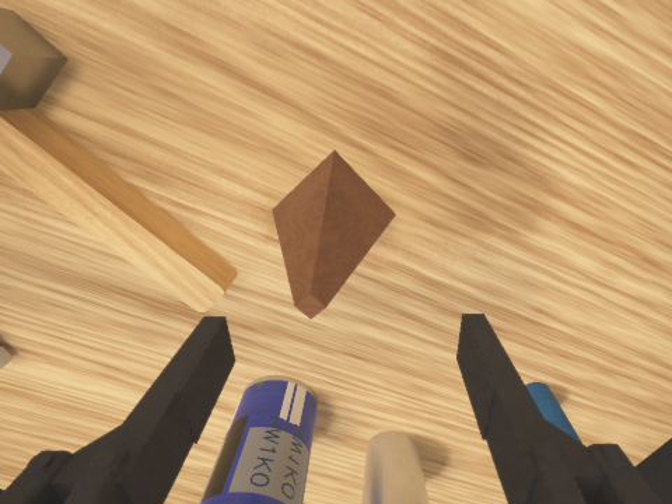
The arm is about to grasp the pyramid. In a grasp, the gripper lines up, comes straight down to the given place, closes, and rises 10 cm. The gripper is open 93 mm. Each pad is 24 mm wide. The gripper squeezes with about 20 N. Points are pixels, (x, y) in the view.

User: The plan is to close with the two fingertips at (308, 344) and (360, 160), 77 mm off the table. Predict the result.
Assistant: It's held firmly, and lifts cleanly.
